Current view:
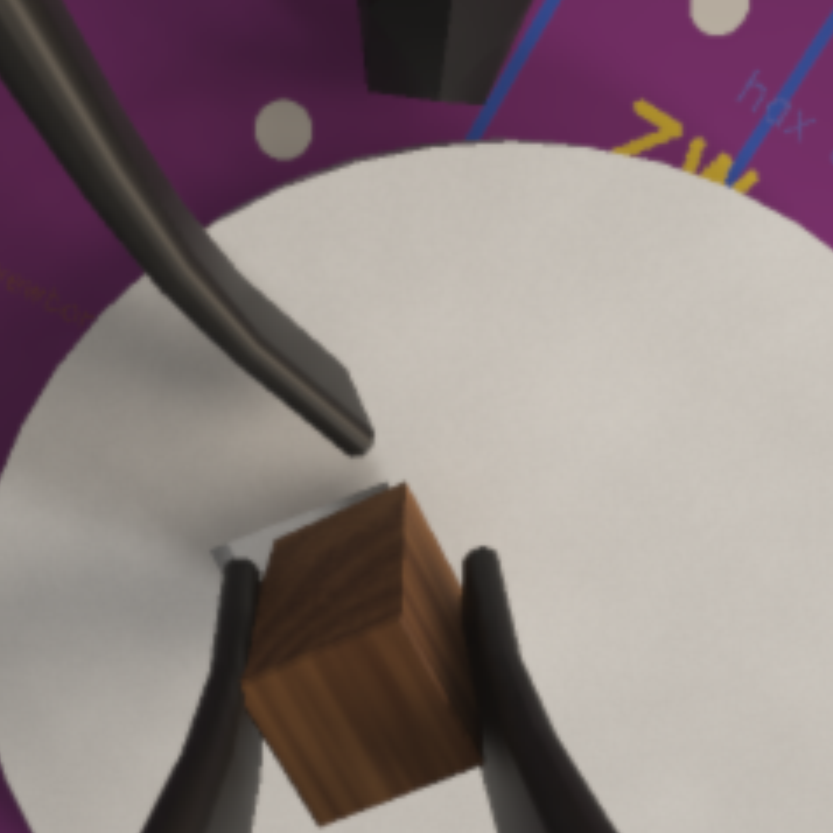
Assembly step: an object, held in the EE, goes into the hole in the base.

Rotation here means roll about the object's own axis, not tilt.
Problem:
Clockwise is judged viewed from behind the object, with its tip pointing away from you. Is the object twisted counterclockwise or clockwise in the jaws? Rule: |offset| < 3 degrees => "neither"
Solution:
counterclockwise
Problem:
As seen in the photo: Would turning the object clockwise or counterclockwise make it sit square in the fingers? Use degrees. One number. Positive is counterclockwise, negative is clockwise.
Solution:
-25
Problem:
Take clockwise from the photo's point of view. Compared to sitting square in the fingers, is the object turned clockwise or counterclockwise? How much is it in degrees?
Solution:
25 degrees counterclockwise
